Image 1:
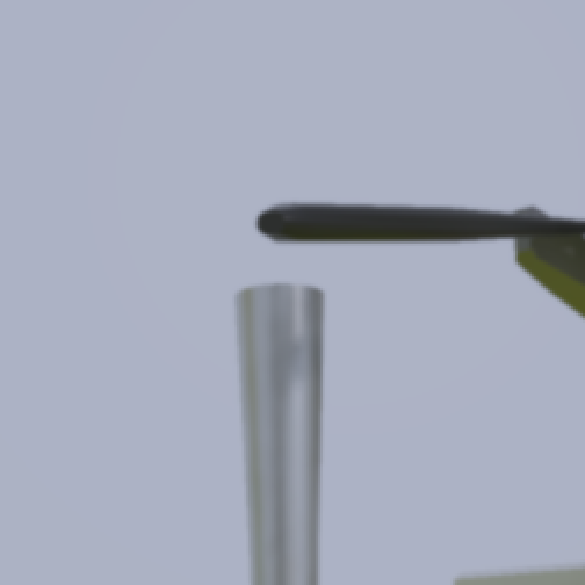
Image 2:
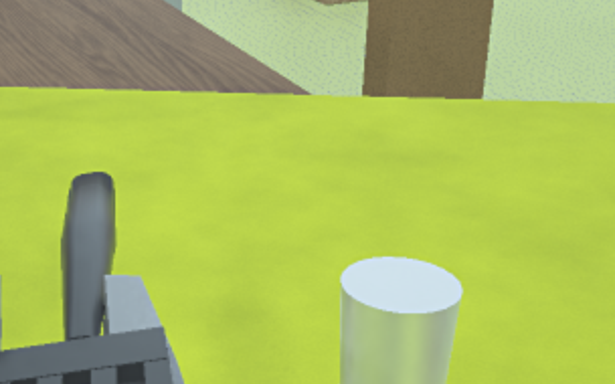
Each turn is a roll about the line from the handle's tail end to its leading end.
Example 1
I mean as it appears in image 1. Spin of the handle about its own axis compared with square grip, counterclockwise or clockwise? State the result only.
clockwise
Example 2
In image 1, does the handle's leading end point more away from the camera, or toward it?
toward
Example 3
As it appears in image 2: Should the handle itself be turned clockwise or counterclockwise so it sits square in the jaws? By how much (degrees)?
clockwise, 9.8°
